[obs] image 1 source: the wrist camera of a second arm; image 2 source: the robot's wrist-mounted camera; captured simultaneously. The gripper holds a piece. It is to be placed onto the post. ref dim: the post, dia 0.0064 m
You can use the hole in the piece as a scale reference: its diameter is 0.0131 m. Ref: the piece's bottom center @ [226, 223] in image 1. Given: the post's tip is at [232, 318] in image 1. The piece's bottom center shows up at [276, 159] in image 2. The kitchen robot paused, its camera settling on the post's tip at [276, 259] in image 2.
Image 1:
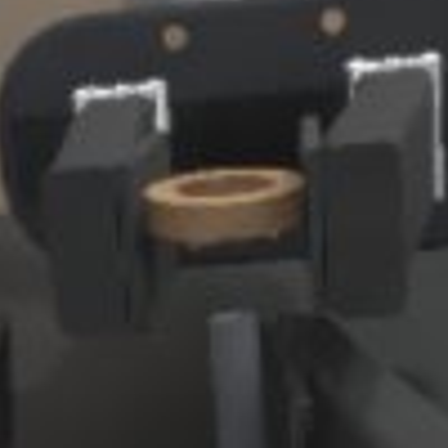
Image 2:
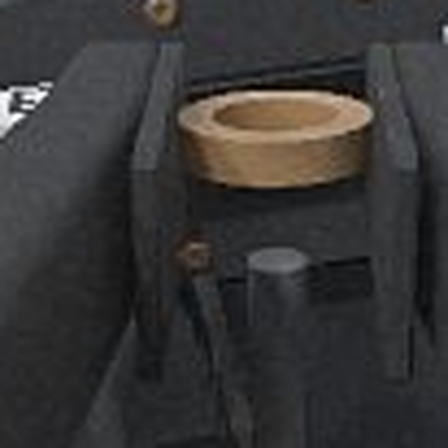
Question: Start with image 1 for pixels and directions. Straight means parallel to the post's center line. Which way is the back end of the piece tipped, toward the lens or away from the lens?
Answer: Toward the lens
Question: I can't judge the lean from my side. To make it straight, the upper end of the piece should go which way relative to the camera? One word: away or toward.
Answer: away
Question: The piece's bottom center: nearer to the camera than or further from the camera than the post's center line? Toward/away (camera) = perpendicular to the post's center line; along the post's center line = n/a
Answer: further
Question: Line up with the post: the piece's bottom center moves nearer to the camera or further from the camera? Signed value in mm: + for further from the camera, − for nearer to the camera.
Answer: -1.9
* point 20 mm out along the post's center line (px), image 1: [219, 162]
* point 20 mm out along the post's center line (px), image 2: [276, 80]
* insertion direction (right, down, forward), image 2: [0.00, 0.95, 0.31]
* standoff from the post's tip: 12.1 mm
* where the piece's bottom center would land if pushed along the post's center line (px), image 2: [276, 267]
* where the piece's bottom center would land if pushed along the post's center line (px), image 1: [233, 314]
